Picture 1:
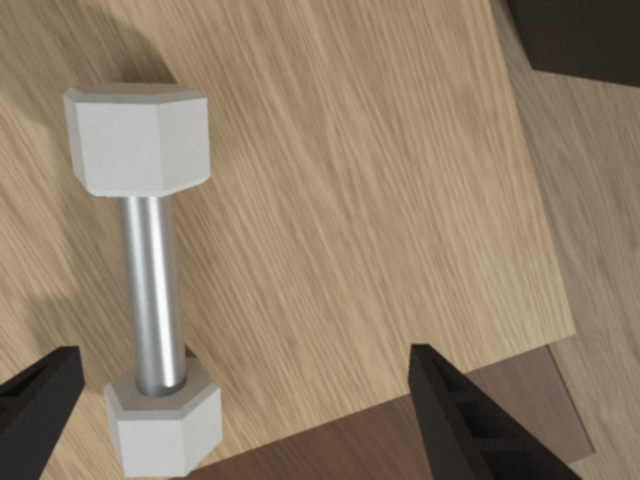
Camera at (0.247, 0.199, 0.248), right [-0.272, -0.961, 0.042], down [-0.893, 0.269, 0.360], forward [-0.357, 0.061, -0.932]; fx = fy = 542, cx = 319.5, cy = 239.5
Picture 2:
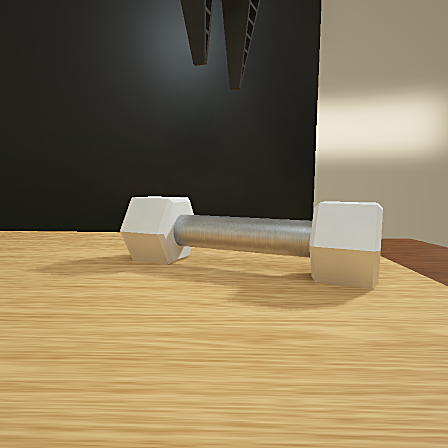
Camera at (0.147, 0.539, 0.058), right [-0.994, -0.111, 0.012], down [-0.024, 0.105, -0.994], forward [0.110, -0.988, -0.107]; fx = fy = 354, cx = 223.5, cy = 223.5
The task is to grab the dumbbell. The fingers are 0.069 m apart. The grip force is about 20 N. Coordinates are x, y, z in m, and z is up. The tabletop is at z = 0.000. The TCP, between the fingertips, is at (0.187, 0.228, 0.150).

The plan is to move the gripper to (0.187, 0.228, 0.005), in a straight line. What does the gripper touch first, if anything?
The dumbbell

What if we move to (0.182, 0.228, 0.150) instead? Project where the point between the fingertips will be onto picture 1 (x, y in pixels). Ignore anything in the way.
(254, 381)

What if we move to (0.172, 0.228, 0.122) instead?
(273, 349)

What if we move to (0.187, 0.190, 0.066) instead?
(370, 200)
